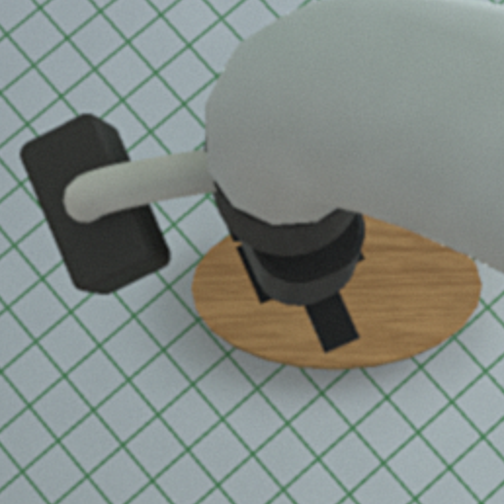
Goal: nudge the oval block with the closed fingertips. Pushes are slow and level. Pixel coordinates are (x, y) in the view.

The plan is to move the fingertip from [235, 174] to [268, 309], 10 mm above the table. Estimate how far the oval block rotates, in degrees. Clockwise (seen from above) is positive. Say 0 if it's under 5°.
-29
